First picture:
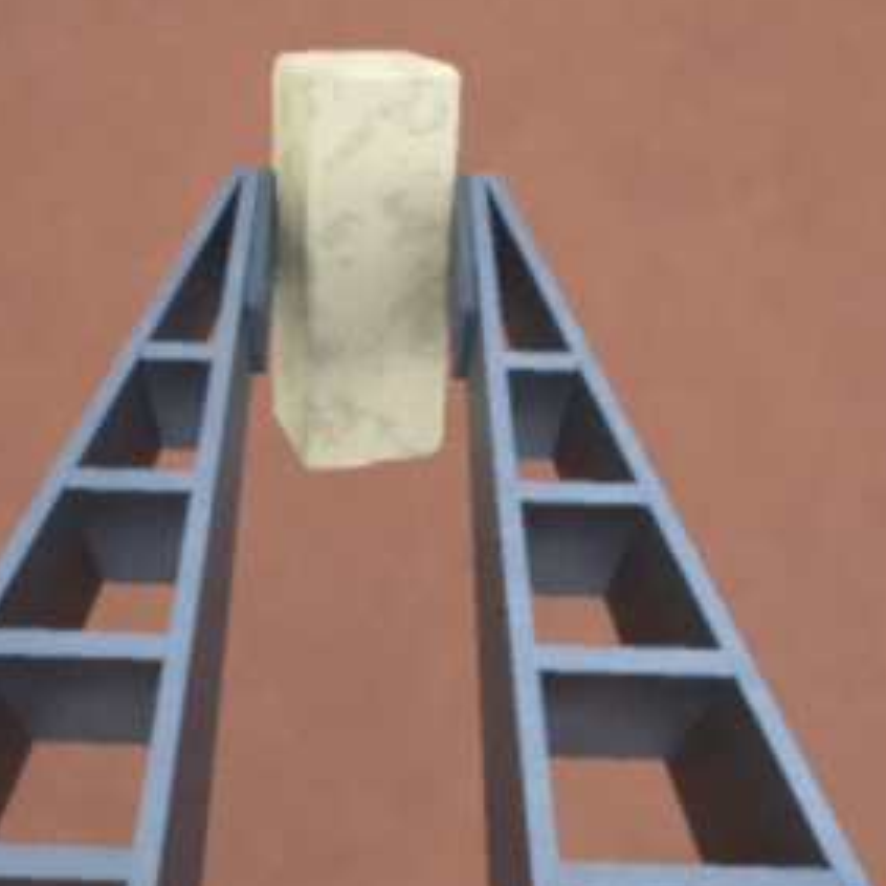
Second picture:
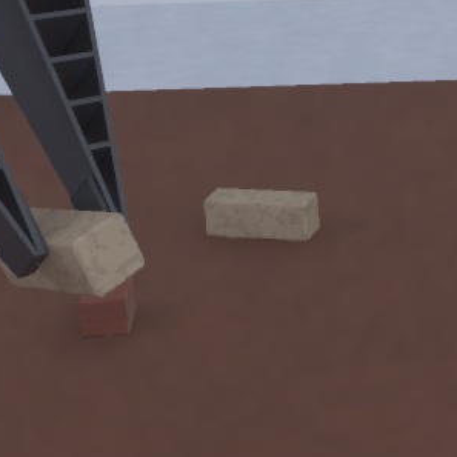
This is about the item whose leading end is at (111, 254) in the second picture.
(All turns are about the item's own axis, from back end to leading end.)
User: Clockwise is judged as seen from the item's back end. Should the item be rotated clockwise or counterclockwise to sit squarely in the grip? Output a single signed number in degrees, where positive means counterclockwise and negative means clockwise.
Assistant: 20
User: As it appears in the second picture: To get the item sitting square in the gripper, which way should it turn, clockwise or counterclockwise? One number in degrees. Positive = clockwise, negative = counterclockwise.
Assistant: 20
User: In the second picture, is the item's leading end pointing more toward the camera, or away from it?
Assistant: Toward
